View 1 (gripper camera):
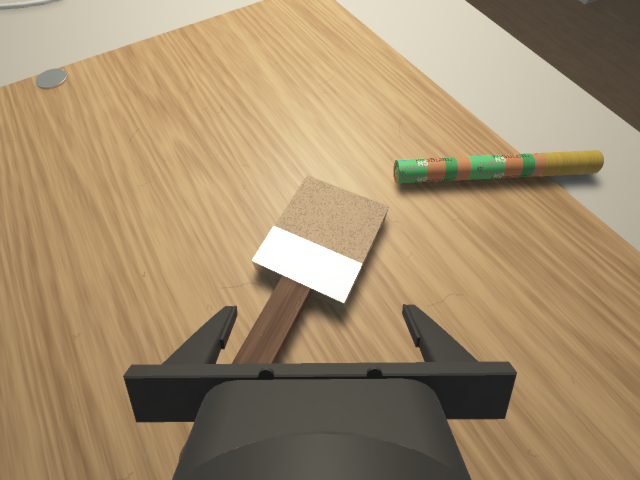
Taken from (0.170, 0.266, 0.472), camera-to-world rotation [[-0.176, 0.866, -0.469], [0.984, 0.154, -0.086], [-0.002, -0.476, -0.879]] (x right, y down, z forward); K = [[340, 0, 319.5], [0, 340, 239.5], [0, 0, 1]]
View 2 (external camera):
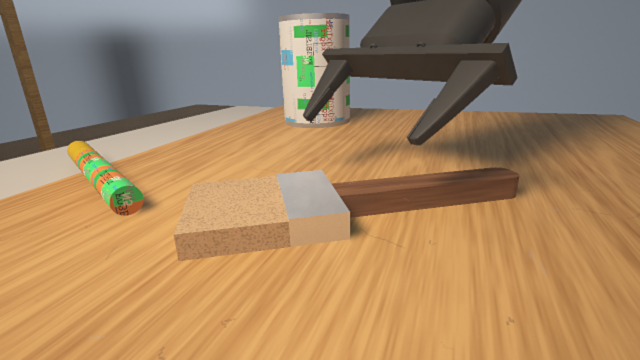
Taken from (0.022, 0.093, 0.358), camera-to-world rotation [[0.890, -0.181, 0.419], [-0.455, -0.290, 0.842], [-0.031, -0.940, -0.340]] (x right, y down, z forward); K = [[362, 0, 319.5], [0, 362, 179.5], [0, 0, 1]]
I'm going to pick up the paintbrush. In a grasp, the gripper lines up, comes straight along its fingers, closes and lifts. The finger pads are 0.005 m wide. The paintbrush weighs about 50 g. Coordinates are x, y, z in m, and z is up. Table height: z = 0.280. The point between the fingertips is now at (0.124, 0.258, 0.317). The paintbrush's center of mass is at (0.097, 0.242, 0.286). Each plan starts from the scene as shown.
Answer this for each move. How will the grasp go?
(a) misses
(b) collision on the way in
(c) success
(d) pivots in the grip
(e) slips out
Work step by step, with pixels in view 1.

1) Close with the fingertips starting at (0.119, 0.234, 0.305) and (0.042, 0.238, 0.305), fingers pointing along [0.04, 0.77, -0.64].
Open fingertips: (276, 300) and (312, 183)
Their height above the table: 0.025 m
Way in: clear.
Between the pads: nothing. They close 0.013 m to the side of it.
Answer: a

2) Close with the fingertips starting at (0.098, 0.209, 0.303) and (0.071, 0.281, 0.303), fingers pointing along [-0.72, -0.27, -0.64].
Open fingertips: (241, 257) and (376, 235)
Their height above the table: 0.023 m
Way in: clear.
Between the pads: nothing. They close 0.010 m to the side of it.
Answer: a
